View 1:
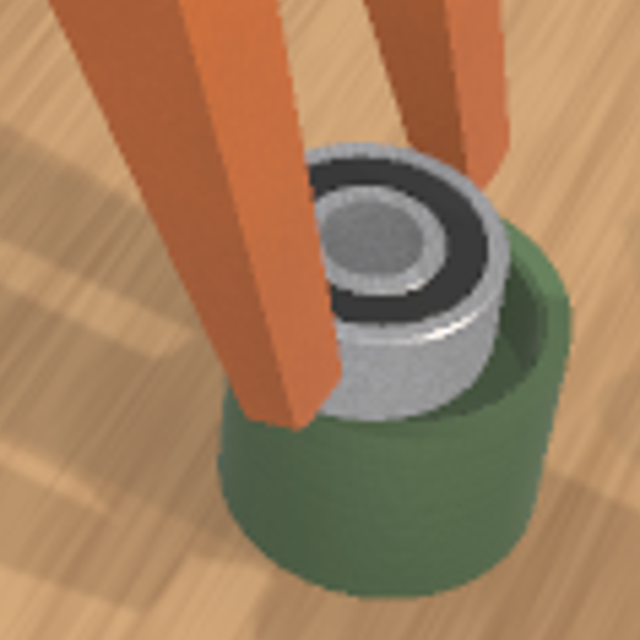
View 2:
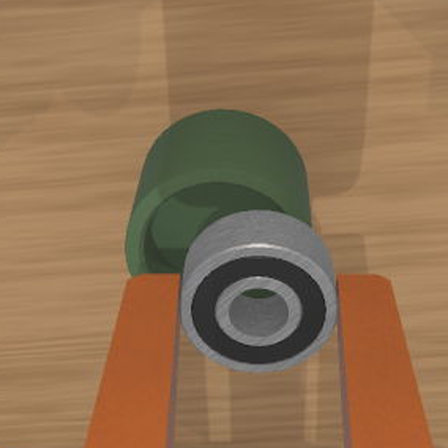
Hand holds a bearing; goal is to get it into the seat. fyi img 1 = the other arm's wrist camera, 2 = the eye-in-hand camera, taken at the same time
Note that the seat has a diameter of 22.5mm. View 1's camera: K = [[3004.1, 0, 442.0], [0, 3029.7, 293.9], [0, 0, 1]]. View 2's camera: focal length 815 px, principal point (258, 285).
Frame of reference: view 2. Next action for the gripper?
Shift the bearing 6 mm to the left and 1 mm toward the viewer. Then push it straight in.
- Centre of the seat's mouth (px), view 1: (404, 308)
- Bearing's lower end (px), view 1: (361, 316)
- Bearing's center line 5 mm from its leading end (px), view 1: (367, 273)
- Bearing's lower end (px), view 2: (258, 275)
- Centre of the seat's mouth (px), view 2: (219, 254)
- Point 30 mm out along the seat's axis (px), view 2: (209, 394)
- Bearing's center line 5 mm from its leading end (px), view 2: (258, 296)
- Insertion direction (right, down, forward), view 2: [0.00, -0.57, 0.82]
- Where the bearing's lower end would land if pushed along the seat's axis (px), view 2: (258, 262)
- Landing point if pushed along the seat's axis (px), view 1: (356, 345)
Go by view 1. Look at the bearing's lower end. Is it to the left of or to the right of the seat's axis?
Left
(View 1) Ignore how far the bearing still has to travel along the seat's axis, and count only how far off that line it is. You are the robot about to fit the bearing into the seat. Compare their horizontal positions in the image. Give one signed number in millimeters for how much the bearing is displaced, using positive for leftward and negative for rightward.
+3 mm
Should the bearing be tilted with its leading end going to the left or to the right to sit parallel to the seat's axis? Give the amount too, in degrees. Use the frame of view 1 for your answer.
0.1° left
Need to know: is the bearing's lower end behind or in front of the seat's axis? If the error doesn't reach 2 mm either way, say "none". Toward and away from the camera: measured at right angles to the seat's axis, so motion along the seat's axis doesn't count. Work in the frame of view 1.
In front
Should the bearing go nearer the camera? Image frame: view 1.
No
